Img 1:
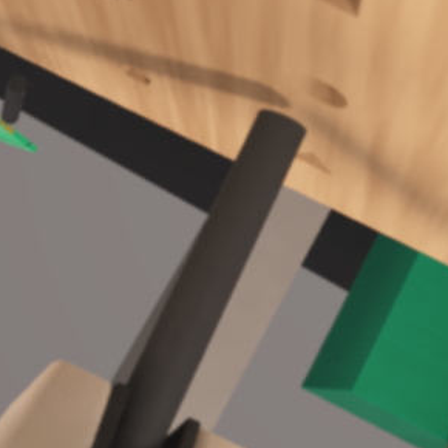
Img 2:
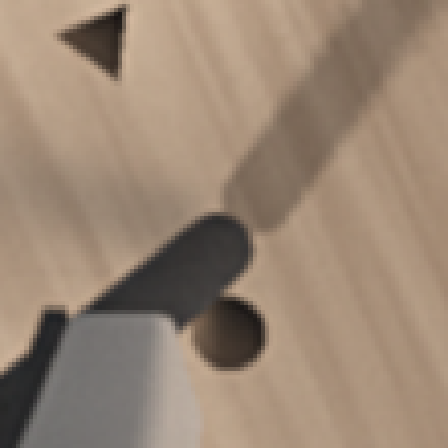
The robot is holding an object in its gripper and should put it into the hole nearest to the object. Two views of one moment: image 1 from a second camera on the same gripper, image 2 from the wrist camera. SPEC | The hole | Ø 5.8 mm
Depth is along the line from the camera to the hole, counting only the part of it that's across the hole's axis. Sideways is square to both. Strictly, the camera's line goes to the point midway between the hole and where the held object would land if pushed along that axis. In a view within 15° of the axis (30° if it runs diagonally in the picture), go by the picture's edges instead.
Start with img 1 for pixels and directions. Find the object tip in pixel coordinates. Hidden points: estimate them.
(282, 122)
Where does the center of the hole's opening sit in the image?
(321, 91)
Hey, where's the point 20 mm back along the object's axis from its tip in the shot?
(197, 302)
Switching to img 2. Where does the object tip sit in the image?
(218, 248)
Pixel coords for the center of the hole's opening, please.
(229, 333)
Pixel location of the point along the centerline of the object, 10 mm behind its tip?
(166, 292)
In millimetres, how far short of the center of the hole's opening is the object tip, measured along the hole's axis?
2.5 mm
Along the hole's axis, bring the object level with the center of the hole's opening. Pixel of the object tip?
(227, 238)
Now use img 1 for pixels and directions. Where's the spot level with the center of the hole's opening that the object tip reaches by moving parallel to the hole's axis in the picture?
(294, 101)
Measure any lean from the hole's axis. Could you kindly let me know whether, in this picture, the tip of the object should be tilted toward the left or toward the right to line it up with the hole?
The tip should be tilted toward the right.
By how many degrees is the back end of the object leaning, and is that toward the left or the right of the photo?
4°, toward the right.
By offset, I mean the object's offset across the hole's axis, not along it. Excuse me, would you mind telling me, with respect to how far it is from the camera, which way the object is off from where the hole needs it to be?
Too far from the camera
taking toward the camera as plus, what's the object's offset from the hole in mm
-6.9 mm
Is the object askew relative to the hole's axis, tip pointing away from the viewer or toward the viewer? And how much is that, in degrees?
0°
